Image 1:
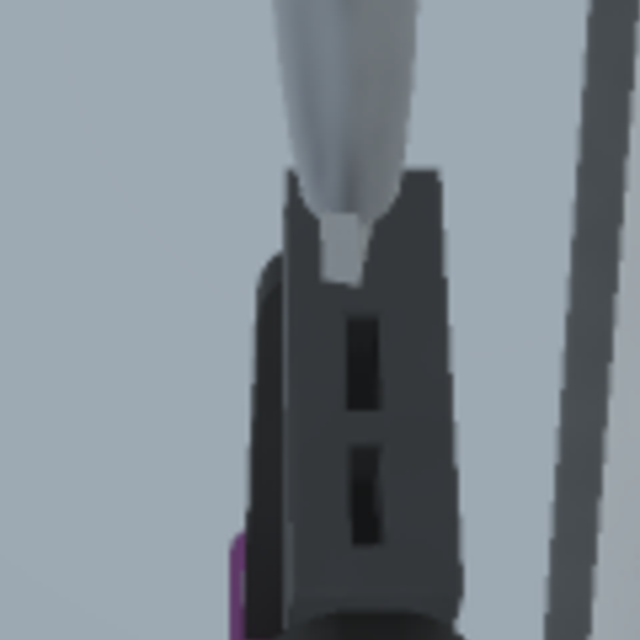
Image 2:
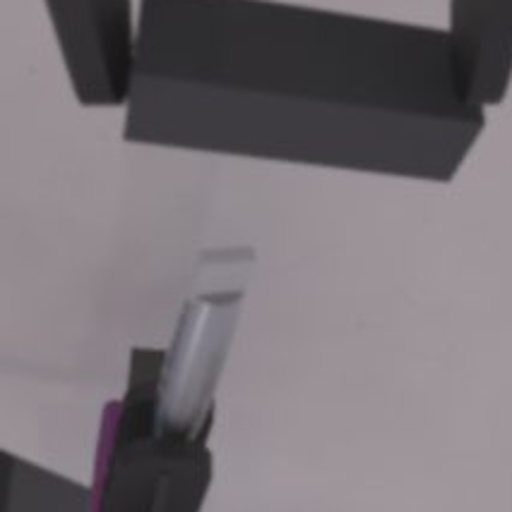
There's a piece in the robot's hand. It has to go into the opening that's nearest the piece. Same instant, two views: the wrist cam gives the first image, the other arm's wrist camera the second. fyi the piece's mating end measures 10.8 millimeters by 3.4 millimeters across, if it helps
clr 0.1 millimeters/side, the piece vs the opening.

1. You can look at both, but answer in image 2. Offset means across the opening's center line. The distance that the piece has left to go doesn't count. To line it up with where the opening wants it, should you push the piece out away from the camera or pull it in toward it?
Push out
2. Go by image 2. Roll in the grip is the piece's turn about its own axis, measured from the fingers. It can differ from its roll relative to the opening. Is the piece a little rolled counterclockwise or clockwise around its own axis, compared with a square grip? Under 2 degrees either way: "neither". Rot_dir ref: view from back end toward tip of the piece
Clockwise
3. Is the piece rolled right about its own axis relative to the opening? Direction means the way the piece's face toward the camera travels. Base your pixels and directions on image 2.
Yes
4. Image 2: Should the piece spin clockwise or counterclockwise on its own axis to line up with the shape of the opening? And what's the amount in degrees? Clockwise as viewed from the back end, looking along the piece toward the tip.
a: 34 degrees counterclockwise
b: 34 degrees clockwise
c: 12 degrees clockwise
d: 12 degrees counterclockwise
d
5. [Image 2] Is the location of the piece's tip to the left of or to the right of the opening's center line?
Left
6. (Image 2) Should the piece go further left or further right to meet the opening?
right
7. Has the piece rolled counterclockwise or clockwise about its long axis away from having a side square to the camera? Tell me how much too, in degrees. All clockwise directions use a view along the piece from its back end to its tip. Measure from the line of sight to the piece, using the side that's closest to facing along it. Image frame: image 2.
25 degrees clockwise
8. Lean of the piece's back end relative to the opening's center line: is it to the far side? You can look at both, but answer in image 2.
No
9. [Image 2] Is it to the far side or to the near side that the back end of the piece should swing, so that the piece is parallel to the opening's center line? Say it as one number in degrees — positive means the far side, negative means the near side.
4
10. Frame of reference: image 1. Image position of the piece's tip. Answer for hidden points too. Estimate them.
(352, 234)
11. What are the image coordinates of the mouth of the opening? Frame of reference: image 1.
(363, 361)
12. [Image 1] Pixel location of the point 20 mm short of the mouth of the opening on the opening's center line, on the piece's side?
(374, 277)
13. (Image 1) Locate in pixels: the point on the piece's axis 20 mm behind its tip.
(348, 124)
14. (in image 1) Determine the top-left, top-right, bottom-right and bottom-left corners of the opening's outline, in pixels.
(345, 316), (378, 315), (381, 408), (348, 408)
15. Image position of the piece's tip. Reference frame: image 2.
(228, 254)
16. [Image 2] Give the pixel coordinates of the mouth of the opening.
(293, 123)
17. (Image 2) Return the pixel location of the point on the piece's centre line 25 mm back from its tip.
(207, 322)
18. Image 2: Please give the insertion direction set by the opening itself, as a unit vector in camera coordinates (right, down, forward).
[0.25, -0.56, -0.79]
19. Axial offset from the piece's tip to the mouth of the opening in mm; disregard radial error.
36.5 mm
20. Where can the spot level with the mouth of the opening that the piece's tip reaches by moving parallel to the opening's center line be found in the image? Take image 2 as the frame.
(268, 137)
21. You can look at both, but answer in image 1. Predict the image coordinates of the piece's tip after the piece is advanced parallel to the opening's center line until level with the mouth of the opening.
(333, 396)
